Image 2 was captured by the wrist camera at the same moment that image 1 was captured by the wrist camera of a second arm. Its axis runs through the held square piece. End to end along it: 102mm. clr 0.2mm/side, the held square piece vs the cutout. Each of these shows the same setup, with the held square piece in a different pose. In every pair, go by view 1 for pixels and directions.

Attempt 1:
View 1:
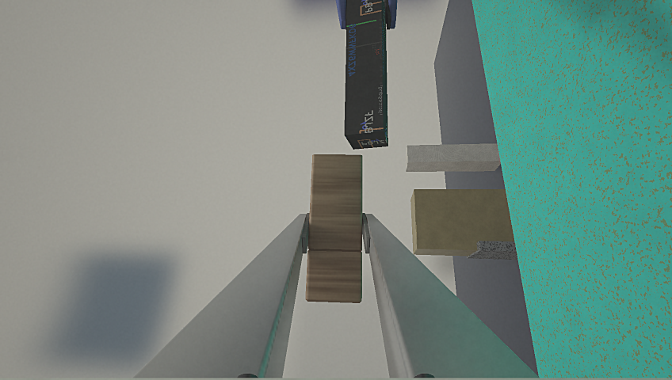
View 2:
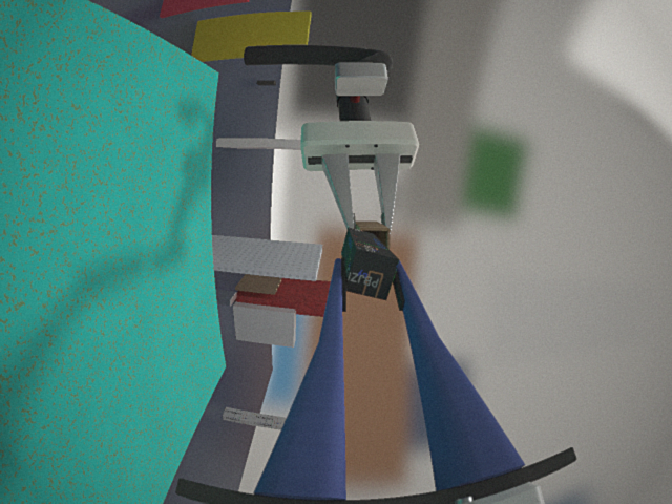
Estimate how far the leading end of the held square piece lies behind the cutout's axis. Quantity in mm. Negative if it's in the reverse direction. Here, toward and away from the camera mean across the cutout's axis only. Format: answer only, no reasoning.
-2
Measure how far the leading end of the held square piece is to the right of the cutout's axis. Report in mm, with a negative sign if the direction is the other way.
+17
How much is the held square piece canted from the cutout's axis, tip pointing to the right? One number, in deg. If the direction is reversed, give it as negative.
0
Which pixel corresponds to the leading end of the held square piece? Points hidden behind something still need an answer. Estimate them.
[367, 141]
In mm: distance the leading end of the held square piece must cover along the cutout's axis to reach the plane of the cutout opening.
13 mm

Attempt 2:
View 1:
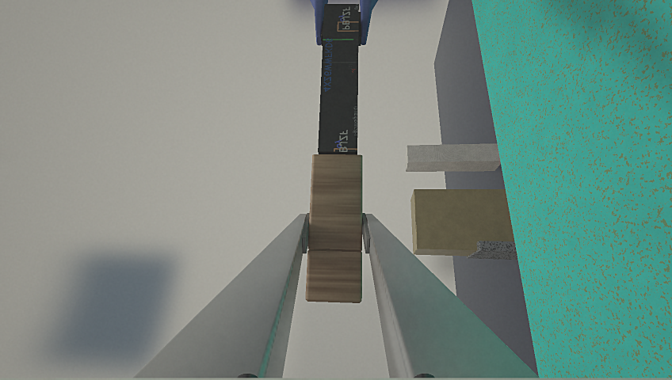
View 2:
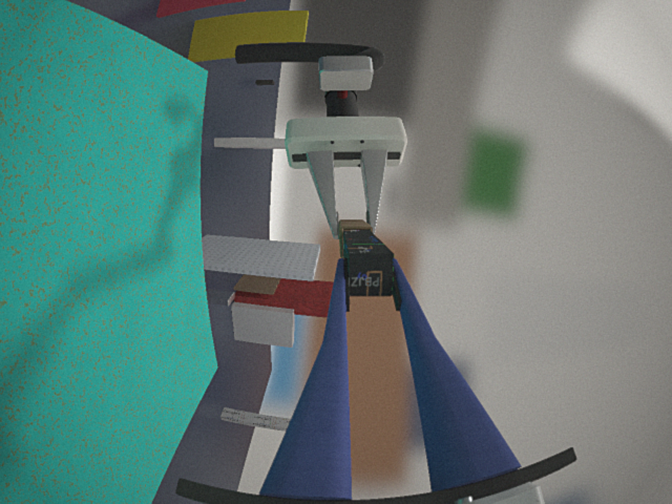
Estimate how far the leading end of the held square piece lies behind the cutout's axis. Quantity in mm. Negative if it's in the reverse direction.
0
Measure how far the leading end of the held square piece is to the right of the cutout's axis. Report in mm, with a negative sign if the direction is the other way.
0
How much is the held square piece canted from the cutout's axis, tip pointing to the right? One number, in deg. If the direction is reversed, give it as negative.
0
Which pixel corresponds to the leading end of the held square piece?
[338, 158]
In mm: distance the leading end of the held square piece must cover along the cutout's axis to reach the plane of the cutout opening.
3 mm

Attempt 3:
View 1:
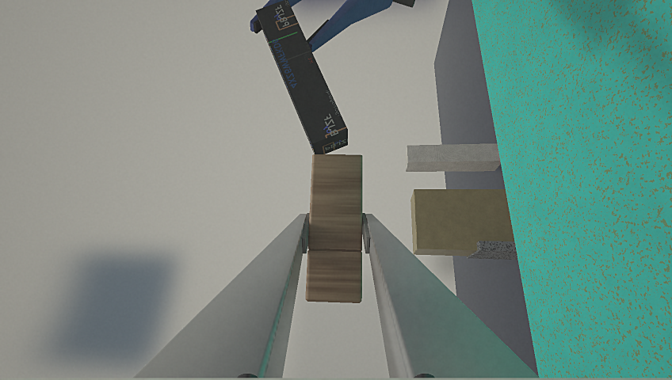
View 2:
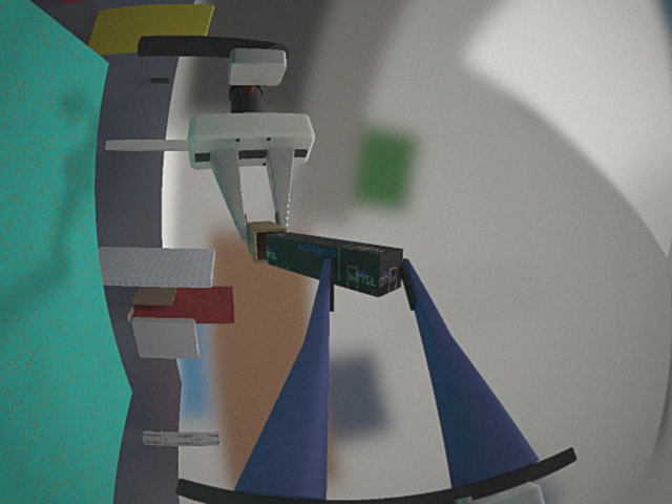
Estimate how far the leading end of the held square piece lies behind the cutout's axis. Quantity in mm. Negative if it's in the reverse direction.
0
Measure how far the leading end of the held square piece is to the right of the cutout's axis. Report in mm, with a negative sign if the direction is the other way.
-5
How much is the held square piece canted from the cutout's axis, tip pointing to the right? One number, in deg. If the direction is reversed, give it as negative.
+24
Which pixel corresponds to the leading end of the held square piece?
[330, 144]
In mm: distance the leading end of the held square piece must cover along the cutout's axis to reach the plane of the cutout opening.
12 mm

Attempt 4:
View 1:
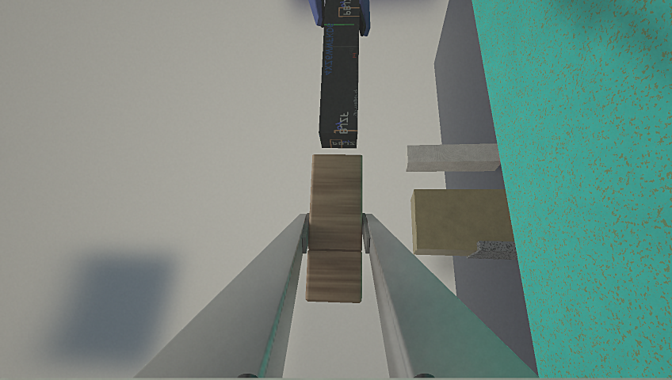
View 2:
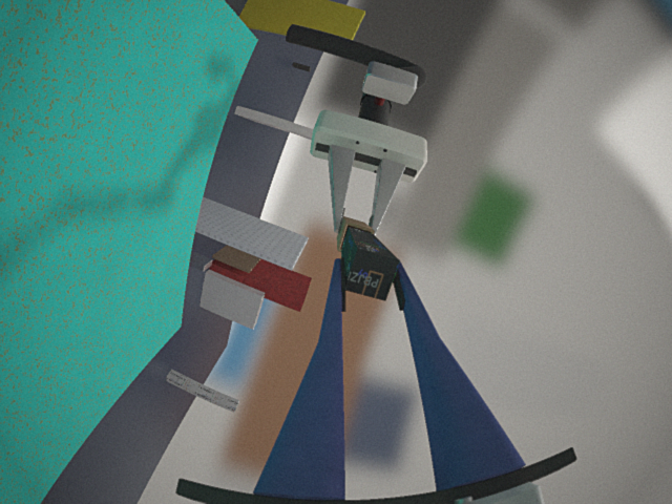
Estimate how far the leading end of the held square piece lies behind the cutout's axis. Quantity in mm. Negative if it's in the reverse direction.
0
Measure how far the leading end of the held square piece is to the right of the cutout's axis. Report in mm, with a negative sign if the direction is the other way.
0
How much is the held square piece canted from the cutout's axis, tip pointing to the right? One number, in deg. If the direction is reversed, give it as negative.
0
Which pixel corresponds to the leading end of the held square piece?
[338, 141]
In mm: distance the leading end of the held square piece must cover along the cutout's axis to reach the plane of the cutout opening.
14 mm

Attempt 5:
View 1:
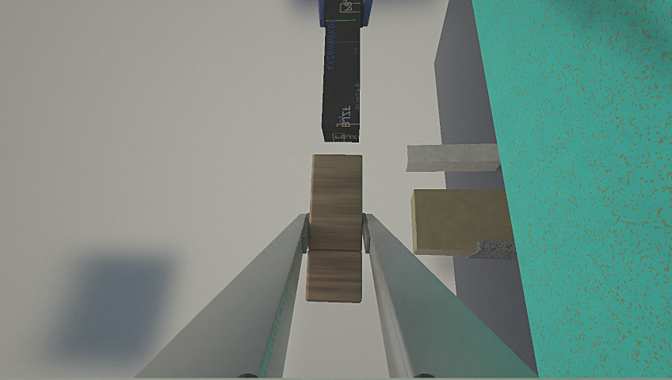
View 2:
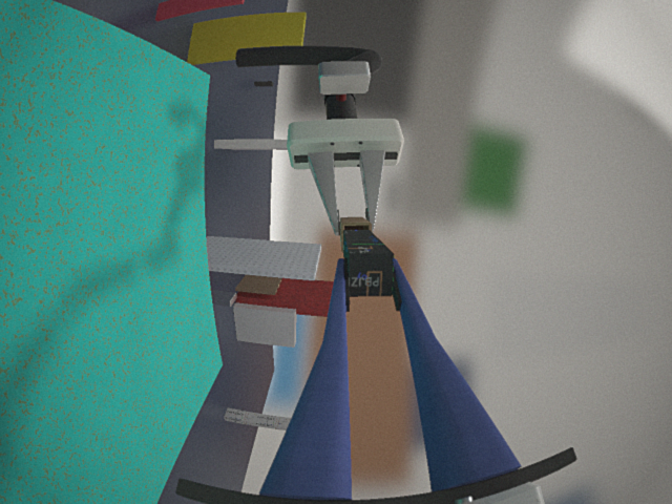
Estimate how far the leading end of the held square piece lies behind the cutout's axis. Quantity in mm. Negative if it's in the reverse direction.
+2
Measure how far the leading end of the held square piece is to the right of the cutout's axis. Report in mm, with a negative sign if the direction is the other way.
+1
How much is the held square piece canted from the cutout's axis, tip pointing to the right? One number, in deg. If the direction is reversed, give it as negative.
0
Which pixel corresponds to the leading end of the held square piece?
[341, 134]
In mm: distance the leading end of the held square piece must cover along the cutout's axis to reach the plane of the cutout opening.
19 mm
